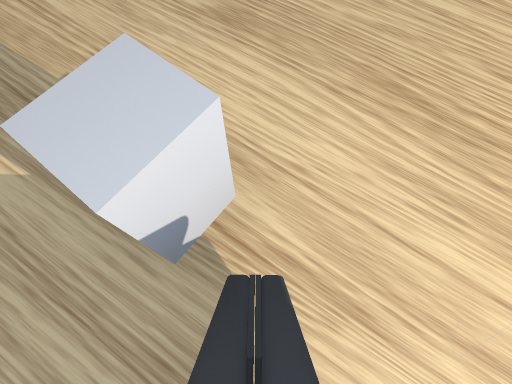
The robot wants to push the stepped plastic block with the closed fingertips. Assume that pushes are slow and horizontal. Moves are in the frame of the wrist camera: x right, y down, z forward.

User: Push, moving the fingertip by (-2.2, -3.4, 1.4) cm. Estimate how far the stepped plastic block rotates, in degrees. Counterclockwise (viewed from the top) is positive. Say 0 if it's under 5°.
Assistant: 10

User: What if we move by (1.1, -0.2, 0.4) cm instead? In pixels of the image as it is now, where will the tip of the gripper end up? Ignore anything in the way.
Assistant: (288, 284)

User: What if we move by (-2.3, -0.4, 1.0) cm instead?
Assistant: (185, 274)
